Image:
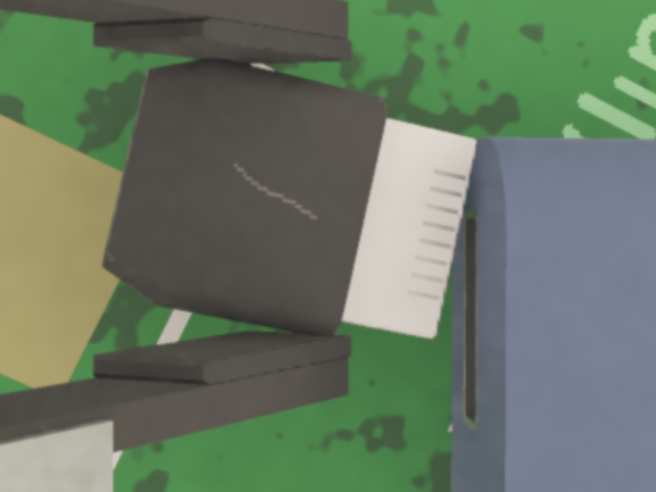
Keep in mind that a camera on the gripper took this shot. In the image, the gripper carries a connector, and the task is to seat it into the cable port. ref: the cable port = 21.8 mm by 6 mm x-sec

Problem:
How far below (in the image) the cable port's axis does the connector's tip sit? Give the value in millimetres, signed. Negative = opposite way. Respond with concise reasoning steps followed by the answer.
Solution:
Tip at (450, 238), cable port at (470, 319)
Gap along the axis ≈ 2.5 mm
Pushed straight in, it lands at (473, 238)
Its miss has a component of 80.9 px up in the image
Scale that way ≈ 9.29 px/mm
Offset = 80.9 / 9.29 = 8.7 mm
Final answer: -8.7
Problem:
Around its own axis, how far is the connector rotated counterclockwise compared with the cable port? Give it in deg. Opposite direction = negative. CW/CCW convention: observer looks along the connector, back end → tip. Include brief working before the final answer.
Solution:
Across its tip, its midline runs from (429, 336) to (471, 140)
Matched to the cable port, that would run from (429, 336) to (472, 140)
So it's rolled about 0°
Final answer: 0
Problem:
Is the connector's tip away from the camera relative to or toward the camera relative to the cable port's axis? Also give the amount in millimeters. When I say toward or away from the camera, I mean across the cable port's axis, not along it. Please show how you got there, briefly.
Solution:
Tip at (450, 238), cable port at (470, 319)
Gap along the axis ≈ 2.5 mm
Pushed straight in, it lands at (473, 238)
Its miss has a component of 3.7 px toward the camera
Scale that way ≈ 1.75 px/mm
Offset = 3.7 / 1.75 = 2.1 mm
Final answer: Toward, 2.1 mm
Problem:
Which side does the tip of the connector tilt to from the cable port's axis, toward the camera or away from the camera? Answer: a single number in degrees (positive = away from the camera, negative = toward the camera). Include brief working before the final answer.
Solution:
If it were straight, the connector would be seen about 80° from end-on
It's seen about 76° from end-on
Its back end leans 80 - 76 = 4° toward the camera, so its tip points away from the camera
Final answer: 4
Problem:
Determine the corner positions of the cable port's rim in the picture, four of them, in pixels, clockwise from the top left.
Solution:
(466, 217), (476, 219), (475, 423), (465, 415)
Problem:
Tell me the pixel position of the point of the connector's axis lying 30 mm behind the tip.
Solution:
(168, 177)
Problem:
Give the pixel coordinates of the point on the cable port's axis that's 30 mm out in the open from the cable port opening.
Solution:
(185, 324)
